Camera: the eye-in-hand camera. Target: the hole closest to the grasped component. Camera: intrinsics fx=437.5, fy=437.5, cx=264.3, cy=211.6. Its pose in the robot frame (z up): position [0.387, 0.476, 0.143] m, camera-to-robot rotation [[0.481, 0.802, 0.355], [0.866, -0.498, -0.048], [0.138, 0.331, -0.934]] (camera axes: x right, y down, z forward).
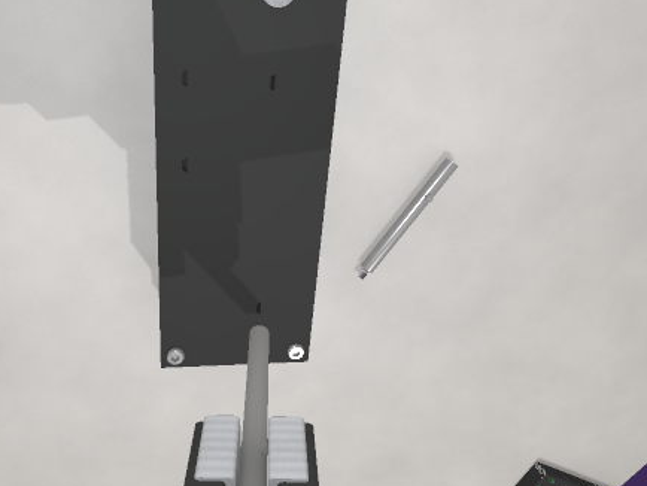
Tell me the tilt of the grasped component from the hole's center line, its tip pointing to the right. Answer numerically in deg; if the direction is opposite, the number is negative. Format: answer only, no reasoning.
9.8

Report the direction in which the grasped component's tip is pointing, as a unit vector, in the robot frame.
[0.00, 0.18, -0.98]

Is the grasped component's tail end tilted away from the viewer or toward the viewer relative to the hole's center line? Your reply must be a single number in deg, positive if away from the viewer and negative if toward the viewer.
3.3

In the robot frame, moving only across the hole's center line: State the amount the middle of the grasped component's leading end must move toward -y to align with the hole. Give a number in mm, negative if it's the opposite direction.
-2

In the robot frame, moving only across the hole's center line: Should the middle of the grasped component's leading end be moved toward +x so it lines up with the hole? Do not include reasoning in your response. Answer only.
no

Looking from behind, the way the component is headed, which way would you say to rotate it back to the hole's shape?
Clockwise.

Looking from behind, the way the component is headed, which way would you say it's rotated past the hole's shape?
Counterclockwise.

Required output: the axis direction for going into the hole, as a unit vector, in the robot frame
[0.00, 0.00, -1.00]

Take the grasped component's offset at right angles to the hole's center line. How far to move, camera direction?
4 mm toward the camera.
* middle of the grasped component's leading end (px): (259, 323)
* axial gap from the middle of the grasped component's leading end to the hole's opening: 4 mm
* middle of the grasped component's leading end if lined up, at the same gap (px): (259, 314)
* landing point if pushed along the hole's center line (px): (258, 316)
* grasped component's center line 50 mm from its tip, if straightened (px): (284, 434)
